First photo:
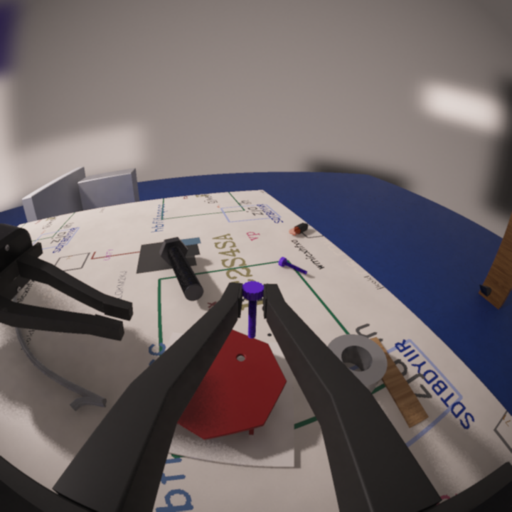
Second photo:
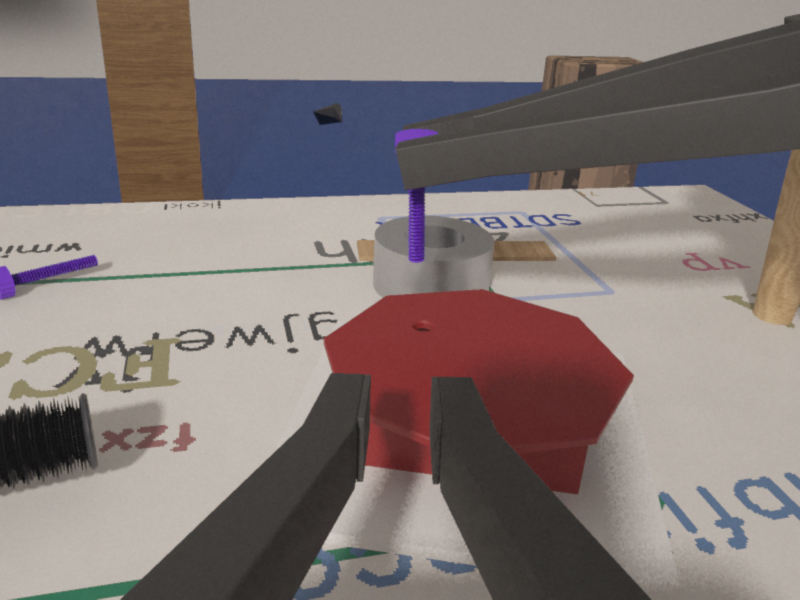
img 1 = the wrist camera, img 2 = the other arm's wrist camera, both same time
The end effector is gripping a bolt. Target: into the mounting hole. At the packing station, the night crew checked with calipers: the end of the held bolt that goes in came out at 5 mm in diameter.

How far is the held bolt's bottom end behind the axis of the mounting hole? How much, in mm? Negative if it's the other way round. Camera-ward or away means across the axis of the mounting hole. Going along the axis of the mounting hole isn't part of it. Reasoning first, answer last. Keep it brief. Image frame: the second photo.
The second photo: tip at (416, 259), mounting hole at (423, 325)
The first photo: tip at (251, 335), mounting hole at (241, 357)
Let g be the gap along the axis, d the offset away from the second photo's camera, and s the offset to the right in the second photo
s ≈ -3.4 mm
In the second photo it looks 19.4 mm out along the axis: 0.88 g + 0.48 d = 19.4
In the first photo it looks 7.0 mm across the axis (right is positive): 1.0 d - 0.04 s = 7.0
Solving: g = 18.3 mm, d = 6.9 mm
=> 6.9
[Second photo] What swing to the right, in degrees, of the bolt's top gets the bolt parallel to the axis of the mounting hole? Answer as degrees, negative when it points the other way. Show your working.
Tip at (416, 259)
30 mm back along its center line: (417, 160)
If it were straight, that would be at (423, 160)
The difference has a component of 5.9 px to the left
At about 3.61 px/mm, that's 5.9 / 3.61 = 1.6 mm
Its top leans asin(1.6 / 30) = 3° that way, so its tip points to the right
=> 3
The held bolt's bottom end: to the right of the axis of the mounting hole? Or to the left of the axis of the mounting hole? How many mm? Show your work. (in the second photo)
Tip at (416, 259), mounting hole at (423, 325)
Gap along the axis ≈ 18.3 mm
Pushed straight in, it lands at (412, 314)
Its miss has a component of 11.2 px to the left
Scale that way ≈ 3.3 px/mm
Offset = 11.2 / 3.3 = 3.4 mm
=> 3.4 mm left
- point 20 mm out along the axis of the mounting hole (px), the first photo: (240, 338)
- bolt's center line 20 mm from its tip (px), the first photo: (252, 311)
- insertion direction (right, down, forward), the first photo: [-0.03, 0.87, 0.50]
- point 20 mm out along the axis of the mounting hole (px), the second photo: (427, 264)
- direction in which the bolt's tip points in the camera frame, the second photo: [0.00, 0.89, 0.45]
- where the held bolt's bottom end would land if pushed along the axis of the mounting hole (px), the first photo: (251, 353)
